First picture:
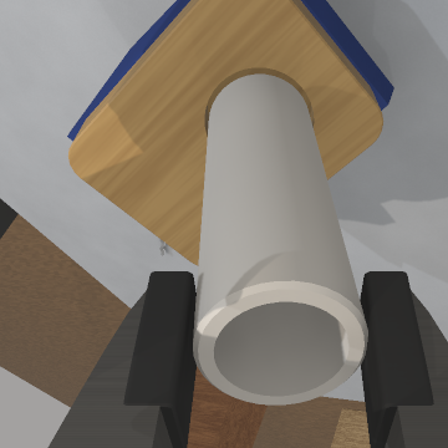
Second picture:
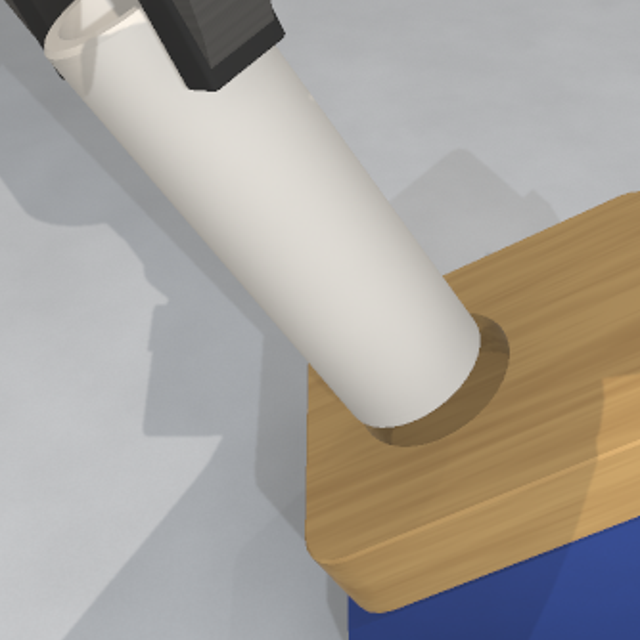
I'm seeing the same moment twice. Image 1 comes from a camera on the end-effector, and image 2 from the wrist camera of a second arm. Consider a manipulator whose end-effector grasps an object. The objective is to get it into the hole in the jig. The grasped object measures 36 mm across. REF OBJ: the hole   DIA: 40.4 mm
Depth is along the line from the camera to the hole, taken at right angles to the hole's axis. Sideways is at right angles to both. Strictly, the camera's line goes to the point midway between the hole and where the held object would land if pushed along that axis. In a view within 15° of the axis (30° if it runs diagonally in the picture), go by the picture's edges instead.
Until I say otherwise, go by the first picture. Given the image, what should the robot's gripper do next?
Shift the object 2.5 mm further from the camera. Then slide it straight in.
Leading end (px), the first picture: [259, 125]
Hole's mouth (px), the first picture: [259, 123]
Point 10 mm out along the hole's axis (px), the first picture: [259, 135]
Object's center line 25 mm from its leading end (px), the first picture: [262, 158]
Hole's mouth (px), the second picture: [433, 377]
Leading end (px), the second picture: [412, 365]
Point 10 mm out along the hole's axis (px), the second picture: [414, 350]
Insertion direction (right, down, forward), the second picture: [0.47, 0.70, 0.55]
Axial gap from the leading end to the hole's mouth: 7.6 mm
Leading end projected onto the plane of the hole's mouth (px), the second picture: [427, 385]
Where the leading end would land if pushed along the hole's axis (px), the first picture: [259, 117]

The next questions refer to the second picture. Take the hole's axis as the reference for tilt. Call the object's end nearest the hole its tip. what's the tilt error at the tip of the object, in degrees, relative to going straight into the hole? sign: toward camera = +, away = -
+2°
